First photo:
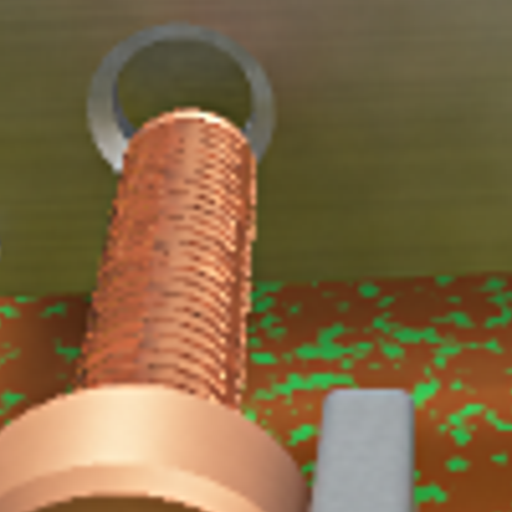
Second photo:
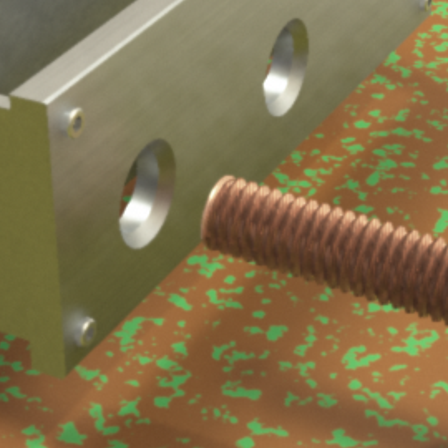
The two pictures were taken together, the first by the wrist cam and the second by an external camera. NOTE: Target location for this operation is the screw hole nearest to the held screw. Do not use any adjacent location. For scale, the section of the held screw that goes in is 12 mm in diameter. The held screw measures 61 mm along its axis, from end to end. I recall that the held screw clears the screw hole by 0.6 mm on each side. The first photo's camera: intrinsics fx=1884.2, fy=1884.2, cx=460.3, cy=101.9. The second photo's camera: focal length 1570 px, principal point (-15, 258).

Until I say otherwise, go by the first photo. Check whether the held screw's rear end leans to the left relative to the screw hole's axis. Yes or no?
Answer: no
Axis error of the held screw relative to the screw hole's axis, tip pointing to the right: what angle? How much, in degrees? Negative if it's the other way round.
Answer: -2.3
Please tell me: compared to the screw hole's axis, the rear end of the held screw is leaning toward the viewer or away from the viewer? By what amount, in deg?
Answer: away, 3.1 degrees
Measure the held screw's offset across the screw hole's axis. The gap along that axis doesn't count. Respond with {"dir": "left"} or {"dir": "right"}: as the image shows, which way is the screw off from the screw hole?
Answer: {"dir": "right"}
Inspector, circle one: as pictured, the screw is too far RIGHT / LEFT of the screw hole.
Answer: Right
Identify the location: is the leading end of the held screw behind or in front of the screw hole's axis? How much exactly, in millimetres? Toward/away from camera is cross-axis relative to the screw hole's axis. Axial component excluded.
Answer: behind, 1 mm
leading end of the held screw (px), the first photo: (190, 168)
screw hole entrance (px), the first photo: (181, 111)
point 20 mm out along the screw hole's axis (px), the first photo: (158, 200)
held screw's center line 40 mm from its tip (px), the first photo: (152, 431)
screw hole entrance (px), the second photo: (148, 193)
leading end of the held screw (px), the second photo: (217, 211)
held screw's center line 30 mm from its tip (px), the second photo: (408, 270)
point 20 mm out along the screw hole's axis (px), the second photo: (267, 225)
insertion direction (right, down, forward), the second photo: [-0.82, -0.25, 0.52]
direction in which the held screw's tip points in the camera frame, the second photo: [-0.83, -0.29, 0.47]
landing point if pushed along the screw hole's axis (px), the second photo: (154, 195)
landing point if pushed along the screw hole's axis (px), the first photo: (201, 122)
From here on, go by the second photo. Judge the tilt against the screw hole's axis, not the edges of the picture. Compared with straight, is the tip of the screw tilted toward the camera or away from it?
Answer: The tip is tilted 3.1° toward the camera.
